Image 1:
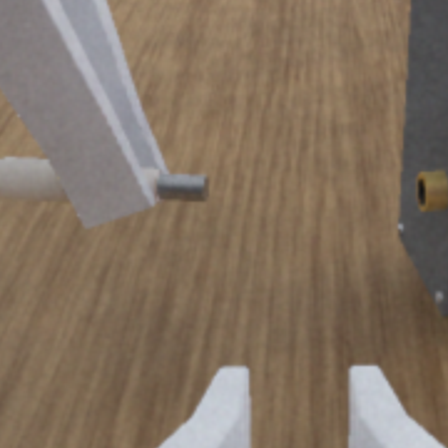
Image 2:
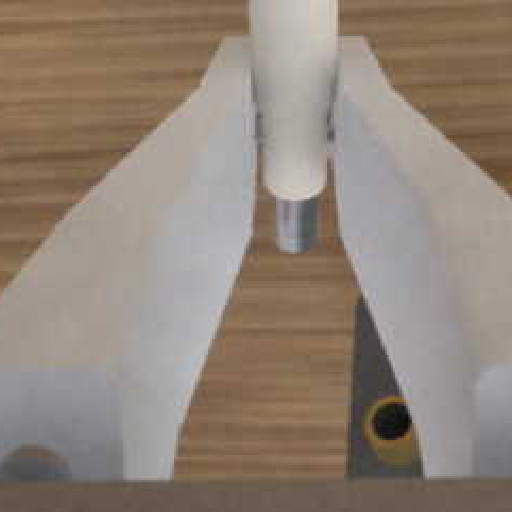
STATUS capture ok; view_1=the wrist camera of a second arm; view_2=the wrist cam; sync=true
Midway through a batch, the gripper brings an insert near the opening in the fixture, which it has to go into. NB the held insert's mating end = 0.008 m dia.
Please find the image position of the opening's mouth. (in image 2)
[391, 421]
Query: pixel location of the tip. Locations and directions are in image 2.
[295, 235]
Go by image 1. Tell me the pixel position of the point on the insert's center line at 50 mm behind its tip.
[49, 180]
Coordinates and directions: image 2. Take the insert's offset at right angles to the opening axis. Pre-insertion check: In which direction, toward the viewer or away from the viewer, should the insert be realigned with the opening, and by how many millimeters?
Away from the viewer, 6.7 mm
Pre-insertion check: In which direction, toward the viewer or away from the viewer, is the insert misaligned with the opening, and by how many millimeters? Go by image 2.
Toward the viewer, 6.7 mm
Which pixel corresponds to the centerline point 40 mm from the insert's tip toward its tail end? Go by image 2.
[293, 55]
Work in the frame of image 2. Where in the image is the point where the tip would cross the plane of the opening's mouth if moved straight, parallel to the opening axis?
[399, 448]
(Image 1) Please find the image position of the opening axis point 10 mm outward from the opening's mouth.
[390, 194]
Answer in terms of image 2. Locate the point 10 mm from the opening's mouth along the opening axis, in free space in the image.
[378, 394]
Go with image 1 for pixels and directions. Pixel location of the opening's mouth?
[421, 192]
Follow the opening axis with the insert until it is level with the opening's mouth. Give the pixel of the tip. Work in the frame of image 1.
[421, 170]
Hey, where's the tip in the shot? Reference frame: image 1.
[206, 189]
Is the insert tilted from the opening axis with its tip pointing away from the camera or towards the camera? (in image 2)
away
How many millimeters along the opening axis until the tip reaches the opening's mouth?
67.5 mm
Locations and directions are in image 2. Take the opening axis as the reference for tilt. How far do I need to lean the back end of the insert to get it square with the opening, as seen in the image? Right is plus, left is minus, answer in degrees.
-17.0°
